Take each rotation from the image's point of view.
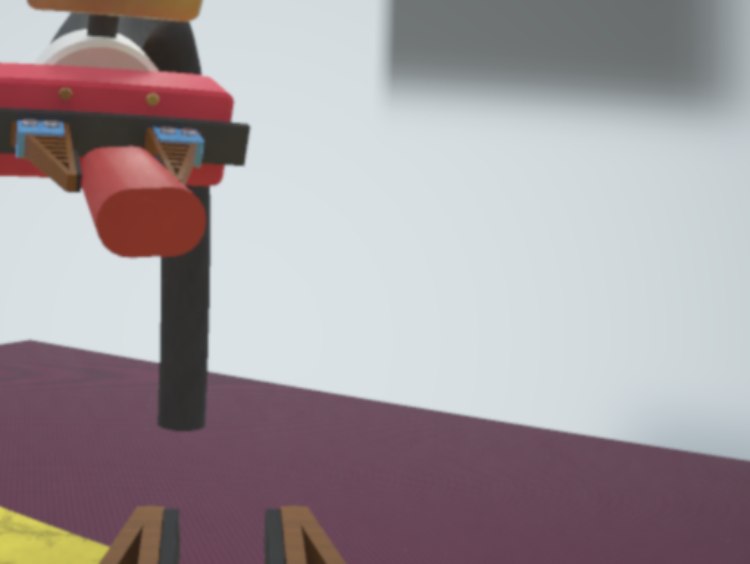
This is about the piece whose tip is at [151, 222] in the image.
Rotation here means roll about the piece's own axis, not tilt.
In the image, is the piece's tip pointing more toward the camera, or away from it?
Toward
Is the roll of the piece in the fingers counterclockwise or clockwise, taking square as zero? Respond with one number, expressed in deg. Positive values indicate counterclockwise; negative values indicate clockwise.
5
